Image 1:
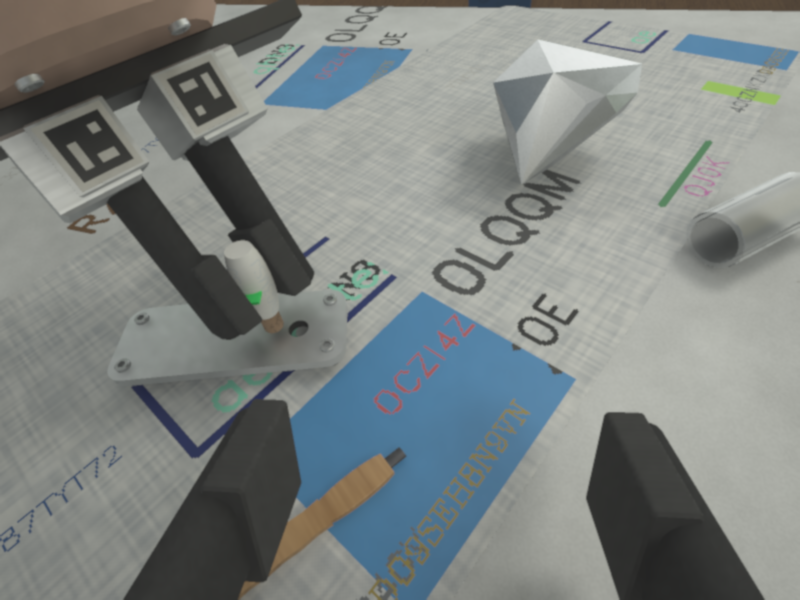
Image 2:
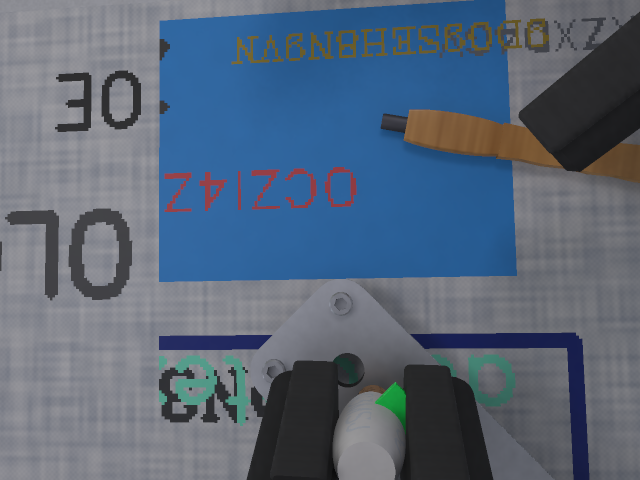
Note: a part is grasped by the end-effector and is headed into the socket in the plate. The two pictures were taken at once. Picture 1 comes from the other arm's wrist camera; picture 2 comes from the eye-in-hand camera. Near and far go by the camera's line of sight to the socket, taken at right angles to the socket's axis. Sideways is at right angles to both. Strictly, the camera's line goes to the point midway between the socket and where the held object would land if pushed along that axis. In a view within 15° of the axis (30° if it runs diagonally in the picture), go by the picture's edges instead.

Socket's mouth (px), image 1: x=298, y=328
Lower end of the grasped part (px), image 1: x=274, y=325
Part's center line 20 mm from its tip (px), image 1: x=254, y=284
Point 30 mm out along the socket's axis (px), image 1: x=271, y=266
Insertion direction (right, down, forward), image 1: [0.09, 0.65, 0.76]
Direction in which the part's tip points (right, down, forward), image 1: [0.10, 0.68, 0.73]
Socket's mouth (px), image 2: x=347, y=370
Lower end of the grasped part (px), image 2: x=373, y=401
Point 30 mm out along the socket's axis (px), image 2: x=337, y=407
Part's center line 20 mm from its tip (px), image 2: x=369, y=435
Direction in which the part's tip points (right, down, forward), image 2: [0.12, 0.03, 0.99]
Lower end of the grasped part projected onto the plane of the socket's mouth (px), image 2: x=373, y=398
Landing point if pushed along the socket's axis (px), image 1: x=276, y=330

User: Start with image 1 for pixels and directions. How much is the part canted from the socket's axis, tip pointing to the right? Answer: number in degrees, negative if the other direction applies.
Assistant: -0.9

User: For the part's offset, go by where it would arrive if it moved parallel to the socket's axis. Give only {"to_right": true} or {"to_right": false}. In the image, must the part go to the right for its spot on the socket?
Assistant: {"to_right": true}

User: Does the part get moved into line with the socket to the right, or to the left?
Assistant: right

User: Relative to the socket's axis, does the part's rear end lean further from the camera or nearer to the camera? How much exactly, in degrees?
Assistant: 2.4° further

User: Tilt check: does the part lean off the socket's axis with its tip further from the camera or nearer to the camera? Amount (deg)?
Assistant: 2.4° nearer

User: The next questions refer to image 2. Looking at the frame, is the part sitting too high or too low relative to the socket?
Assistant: Too low

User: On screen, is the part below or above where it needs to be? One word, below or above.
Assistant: below
